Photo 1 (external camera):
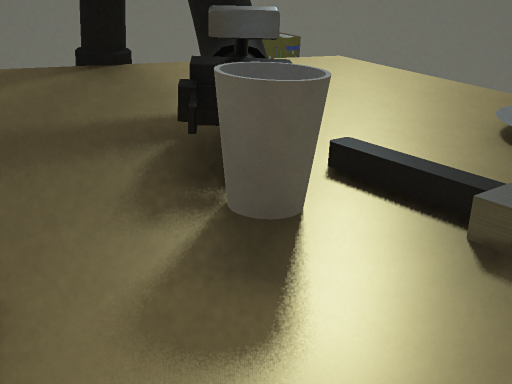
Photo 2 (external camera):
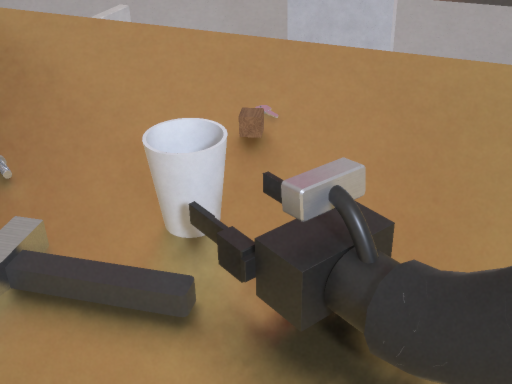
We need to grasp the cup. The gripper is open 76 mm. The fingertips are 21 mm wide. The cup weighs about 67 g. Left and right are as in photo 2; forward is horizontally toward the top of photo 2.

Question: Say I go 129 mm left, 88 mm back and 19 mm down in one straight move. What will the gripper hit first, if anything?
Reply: The hammer
